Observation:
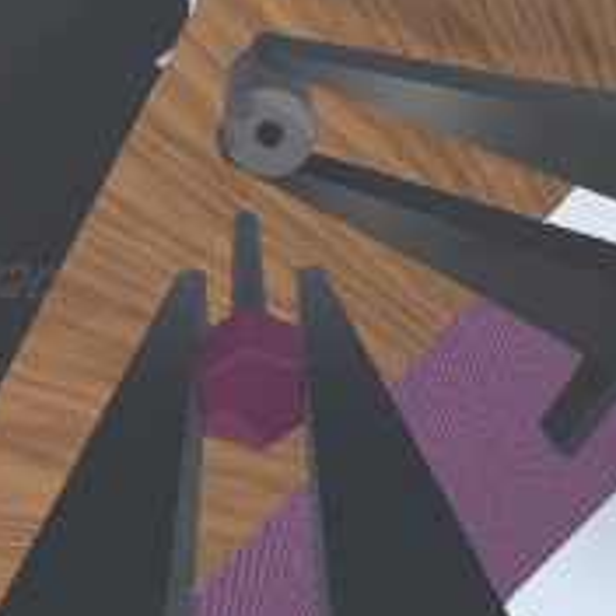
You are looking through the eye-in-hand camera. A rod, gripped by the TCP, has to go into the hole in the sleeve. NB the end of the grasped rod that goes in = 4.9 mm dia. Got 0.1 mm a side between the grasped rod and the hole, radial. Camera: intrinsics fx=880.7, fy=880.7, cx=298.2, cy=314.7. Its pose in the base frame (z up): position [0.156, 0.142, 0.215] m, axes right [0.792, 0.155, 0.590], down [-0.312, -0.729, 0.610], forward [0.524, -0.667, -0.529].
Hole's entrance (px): (269, 134)
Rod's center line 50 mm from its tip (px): (252, 380)
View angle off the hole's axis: 21 deg
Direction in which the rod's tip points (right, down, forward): [-0.07, -0.45, 0.89]
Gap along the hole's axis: 0.0228 m
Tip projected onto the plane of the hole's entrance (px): (246, 170)
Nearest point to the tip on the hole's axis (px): (271, 184)
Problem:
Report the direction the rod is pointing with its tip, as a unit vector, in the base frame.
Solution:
[0.55, -0.28, -0.79]
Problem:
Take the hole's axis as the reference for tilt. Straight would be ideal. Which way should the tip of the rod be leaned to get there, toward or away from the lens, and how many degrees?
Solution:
Toward the lens, 5°
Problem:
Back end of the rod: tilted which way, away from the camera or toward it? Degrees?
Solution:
Toward the camera, 5°
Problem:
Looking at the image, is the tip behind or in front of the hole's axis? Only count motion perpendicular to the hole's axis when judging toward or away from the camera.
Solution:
Behind
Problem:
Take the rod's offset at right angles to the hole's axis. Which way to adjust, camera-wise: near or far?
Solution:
Near.
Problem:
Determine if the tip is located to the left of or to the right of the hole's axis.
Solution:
Left
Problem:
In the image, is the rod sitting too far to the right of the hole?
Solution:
No
